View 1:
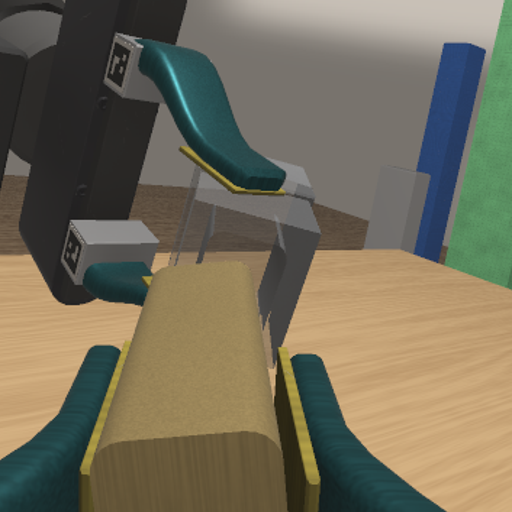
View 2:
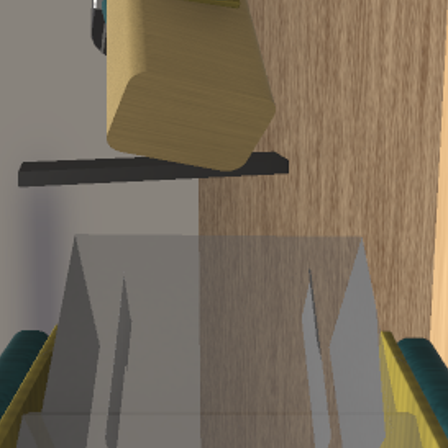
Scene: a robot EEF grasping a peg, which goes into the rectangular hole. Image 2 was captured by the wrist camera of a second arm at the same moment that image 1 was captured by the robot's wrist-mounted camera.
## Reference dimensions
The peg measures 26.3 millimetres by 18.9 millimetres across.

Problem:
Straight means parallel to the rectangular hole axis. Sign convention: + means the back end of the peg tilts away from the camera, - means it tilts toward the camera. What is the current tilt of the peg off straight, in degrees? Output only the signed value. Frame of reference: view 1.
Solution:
-6

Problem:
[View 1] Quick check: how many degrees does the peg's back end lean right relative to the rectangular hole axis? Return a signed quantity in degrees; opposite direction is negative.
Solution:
1

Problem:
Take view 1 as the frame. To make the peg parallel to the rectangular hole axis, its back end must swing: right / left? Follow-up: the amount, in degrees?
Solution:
1° left

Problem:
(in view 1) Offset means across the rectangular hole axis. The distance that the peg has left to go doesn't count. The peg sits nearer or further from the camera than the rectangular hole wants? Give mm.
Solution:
Nearer, 6.1 mm.

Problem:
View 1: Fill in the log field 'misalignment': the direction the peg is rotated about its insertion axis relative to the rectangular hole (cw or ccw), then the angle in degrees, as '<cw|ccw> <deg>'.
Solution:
ccw 21

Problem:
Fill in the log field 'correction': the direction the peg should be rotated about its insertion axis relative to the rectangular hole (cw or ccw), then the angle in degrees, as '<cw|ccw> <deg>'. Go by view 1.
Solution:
cw 21

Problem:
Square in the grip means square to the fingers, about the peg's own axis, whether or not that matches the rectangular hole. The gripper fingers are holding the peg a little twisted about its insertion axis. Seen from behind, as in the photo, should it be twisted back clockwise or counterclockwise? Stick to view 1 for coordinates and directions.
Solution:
Clockwise

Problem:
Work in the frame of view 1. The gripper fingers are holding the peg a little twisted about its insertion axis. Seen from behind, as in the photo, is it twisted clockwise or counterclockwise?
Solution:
Counterclockwise
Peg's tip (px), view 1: (206, 330)
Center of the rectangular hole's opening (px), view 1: (236, 287)
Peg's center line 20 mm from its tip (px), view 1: (203, 387)
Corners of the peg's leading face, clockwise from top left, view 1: (148, 268), (251, 259), (262, 390), (163, 398)
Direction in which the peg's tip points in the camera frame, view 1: [0.00, -0.16, 0.99]
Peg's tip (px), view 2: (191, 125)
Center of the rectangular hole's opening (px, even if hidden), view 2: (217, 296)
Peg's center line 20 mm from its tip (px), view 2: (182, 54)
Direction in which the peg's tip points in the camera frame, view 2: [0.13, 0.71, -0.69]
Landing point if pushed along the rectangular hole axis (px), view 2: (185, 269)
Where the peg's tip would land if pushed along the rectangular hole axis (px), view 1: (212, 263)

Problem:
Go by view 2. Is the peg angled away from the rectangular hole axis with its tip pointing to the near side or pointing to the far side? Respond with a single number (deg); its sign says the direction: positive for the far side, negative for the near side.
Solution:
0
